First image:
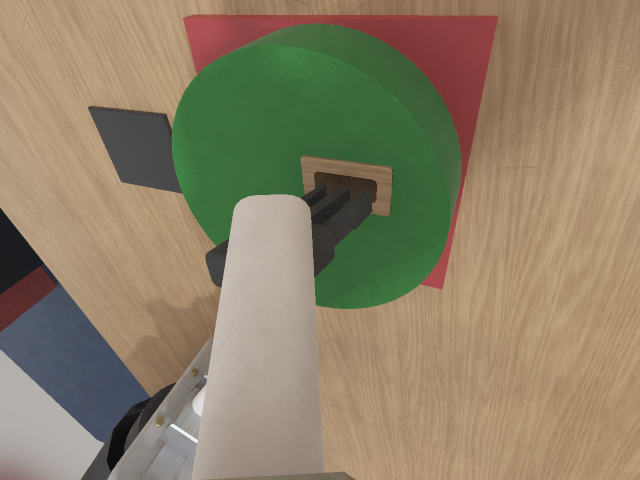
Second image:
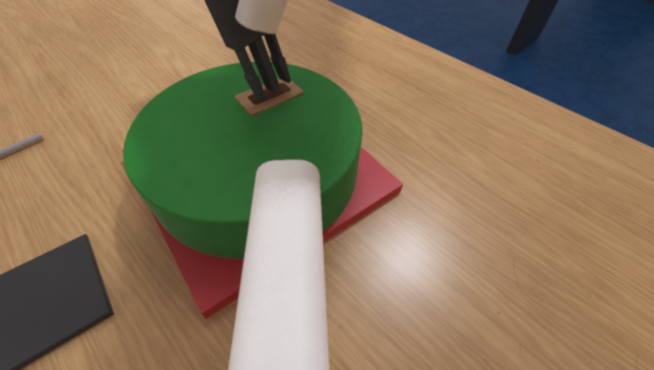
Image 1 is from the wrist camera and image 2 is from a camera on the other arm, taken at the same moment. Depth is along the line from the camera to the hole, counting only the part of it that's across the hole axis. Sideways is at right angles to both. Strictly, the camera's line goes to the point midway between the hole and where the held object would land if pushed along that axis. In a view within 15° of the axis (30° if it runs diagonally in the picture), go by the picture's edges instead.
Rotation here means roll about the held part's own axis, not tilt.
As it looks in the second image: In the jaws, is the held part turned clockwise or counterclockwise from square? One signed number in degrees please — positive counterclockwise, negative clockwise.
16
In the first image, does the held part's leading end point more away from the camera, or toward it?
Away
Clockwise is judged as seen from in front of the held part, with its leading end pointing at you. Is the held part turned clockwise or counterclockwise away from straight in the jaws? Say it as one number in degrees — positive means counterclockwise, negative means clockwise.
-16
